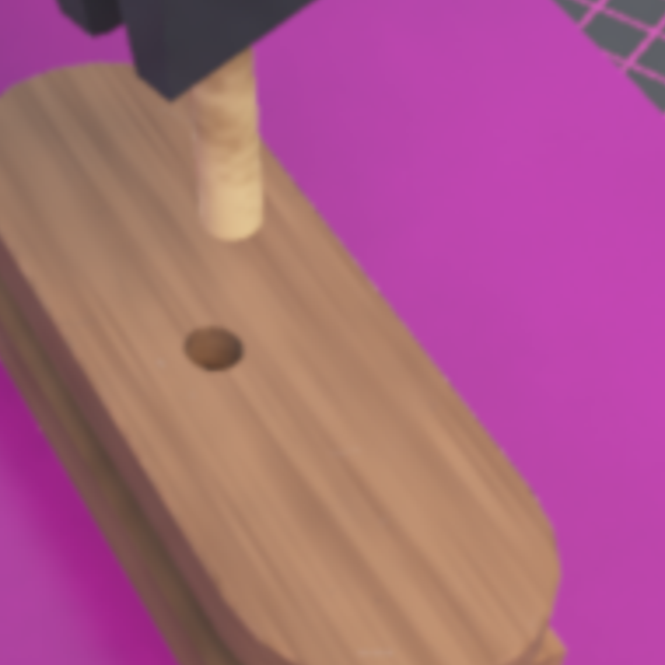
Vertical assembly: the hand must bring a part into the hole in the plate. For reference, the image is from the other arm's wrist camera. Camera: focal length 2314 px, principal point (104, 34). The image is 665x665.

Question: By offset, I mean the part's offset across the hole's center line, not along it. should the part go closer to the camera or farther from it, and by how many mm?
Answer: farther from the camera, 3 mm

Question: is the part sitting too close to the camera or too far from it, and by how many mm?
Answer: too close to the camera, 3 mm

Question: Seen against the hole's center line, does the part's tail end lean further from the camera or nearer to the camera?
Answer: nearer

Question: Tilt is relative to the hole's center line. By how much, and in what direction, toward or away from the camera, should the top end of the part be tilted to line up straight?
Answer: 7° away from the camera
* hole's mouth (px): (213, 348)
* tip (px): (231, 215)
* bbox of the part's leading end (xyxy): [200, 191, 263, 239]
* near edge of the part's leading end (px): (229, 239)
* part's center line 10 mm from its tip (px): (225, 128)
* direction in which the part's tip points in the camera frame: [0.09, 0.70, 0.71]
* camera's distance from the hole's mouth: 19.5 cm
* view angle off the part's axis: 40°
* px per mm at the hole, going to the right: 12.0
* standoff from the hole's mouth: 18 mm
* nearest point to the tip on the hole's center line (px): (234, 192)
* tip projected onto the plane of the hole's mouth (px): (211, 372)
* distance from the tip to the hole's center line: 3 mm
